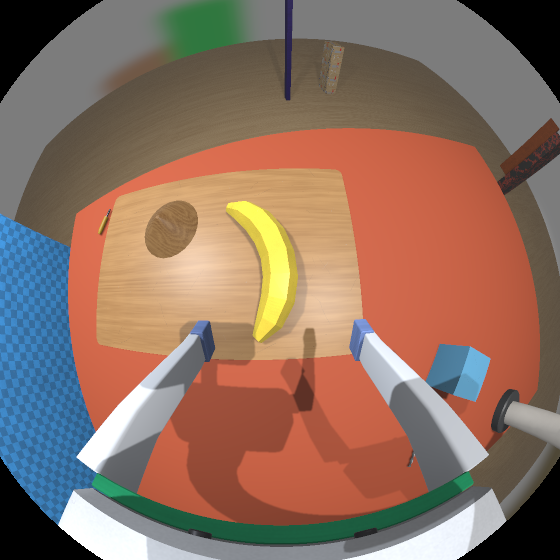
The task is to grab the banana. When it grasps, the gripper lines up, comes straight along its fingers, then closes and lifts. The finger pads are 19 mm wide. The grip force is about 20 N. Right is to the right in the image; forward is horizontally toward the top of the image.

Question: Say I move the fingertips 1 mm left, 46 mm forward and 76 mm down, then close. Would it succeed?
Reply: Yes.
